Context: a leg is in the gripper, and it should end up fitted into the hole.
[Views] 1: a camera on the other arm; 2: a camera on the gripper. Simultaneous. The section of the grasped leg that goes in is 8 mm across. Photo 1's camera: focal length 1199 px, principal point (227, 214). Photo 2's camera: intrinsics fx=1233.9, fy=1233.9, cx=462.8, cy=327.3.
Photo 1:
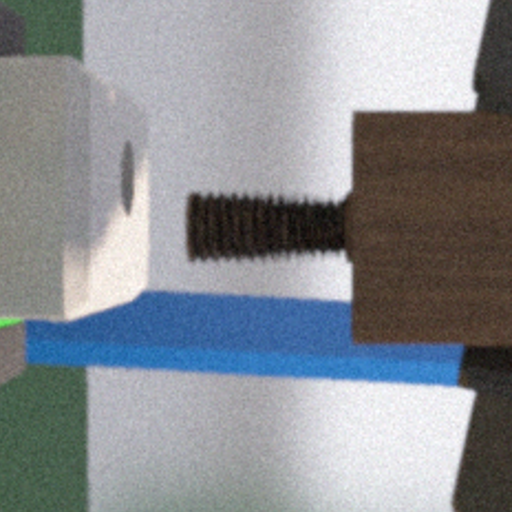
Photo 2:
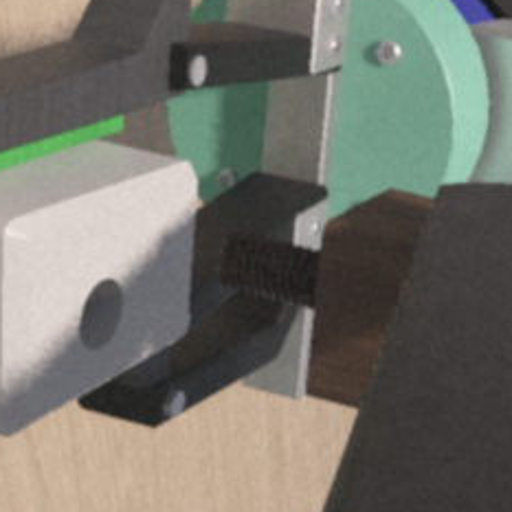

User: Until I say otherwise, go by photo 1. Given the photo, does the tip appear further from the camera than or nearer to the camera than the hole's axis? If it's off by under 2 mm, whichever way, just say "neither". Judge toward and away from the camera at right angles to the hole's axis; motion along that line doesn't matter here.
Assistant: nearer
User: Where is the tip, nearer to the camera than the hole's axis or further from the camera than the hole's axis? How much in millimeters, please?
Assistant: nearer, 15.1 mm
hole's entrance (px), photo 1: (128, 178)
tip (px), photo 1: (189, 227)
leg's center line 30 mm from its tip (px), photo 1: (473, 227)
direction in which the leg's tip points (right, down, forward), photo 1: [-1.00, 0.00, 0.10]
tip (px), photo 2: (230, 258)
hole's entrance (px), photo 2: (101, 314)
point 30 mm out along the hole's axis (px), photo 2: (320, 374)
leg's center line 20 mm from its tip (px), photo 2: (370, 293)
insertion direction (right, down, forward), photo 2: [-0.94, -0.24, 0.25]
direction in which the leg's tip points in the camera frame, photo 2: [-0.94, -0.24, 0.25]
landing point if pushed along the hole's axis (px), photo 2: (168, 242)
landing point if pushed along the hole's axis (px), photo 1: (103, 227)
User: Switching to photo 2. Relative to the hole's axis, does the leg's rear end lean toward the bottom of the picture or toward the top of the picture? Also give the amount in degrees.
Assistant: 0°
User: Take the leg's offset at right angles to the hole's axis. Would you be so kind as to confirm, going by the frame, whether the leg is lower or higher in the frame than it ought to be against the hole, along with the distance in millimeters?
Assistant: Higher, 11.2 mm
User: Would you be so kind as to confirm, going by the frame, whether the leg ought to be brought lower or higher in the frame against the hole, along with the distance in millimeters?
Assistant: Lower, 11.2 mm
